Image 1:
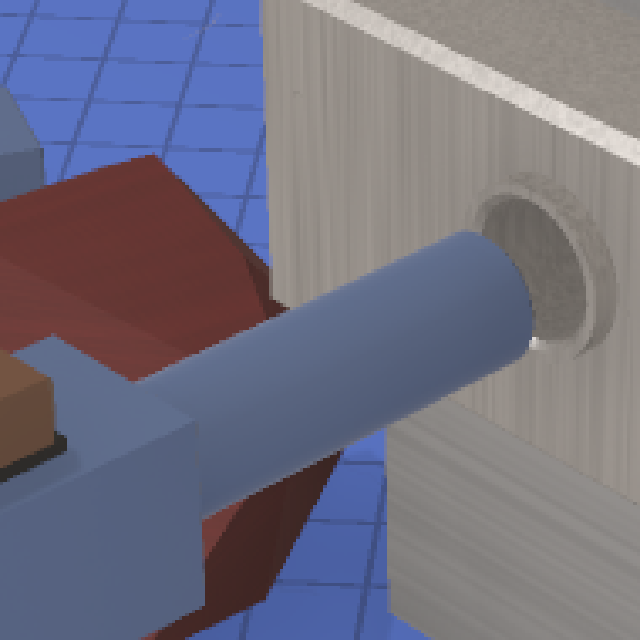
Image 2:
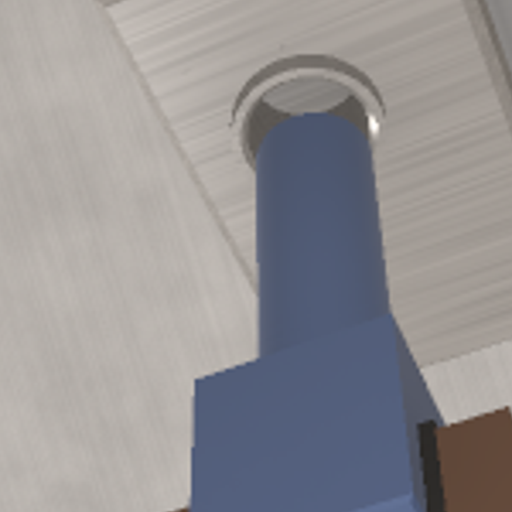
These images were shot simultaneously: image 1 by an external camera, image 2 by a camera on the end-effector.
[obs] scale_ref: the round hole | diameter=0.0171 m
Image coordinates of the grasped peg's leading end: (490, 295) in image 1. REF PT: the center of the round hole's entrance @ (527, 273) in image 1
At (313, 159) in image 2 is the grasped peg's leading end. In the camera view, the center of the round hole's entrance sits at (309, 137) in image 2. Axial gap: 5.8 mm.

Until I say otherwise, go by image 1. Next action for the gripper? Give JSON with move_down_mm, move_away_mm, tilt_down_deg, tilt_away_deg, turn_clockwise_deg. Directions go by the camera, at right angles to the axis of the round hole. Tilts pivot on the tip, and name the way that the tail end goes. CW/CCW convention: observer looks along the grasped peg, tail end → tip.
{"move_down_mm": -0.4, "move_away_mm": -0.3, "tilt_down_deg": 0, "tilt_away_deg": 0, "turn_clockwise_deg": 0}
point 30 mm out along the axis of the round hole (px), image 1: (328, 369)
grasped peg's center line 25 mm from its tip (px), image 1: (323, 376)
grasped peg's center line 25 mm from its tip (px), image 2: (321, 271)
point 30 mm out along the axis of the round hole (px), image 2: (316, 269)
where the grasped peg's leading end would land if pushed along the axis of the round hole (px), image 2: (312, 136)
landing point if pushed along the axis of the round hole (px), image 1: (527, 277)
